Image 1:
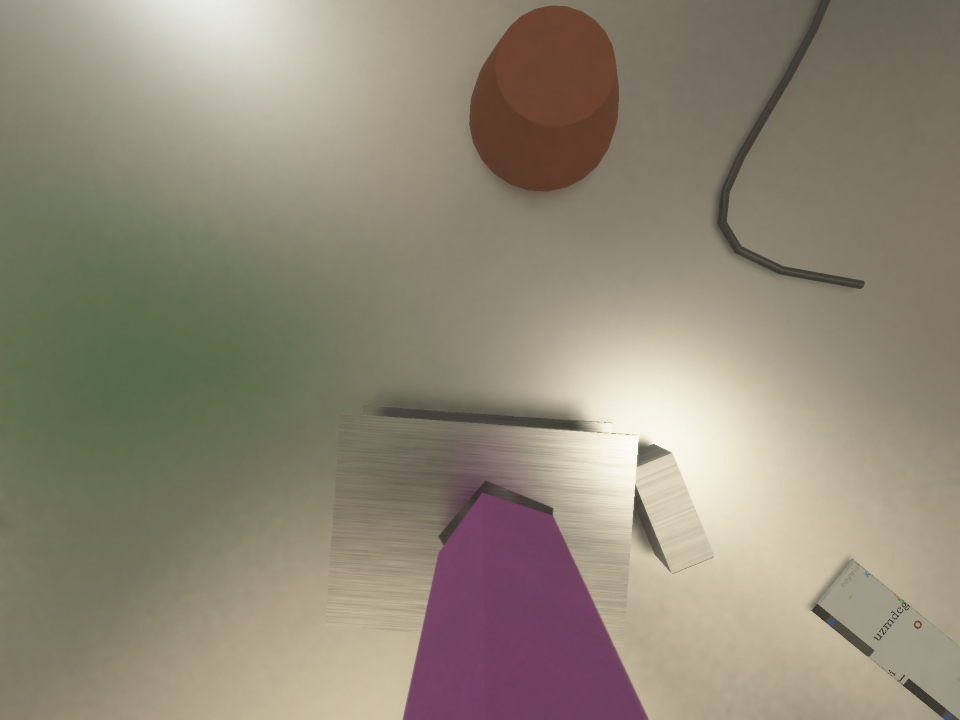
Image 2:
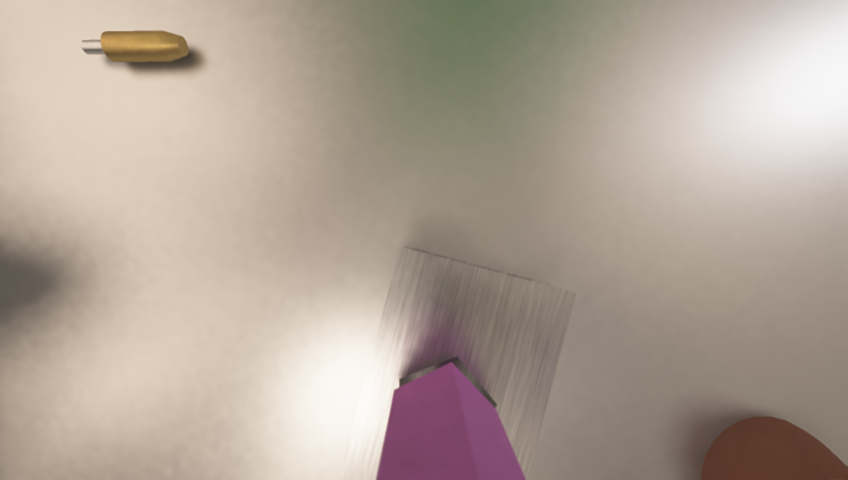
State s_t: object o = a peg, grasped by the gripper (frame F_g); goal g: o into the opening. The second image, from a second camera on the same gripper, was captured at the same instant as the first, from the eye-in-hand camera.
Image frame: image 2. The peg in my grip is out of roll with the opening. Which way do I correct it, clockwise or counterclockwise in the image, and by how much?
Clockwise, by 4°.
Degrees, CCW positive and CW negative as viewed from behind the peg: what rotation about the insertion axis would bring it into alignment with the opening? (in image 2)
-4°
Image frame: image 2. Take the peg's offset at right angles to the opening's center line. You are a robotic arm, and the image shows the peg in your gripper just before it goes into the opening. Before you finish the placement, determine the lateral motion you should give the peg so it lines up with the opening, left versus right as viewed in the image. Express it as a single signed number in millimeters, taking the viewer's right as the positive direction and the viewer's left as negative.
+1 mm
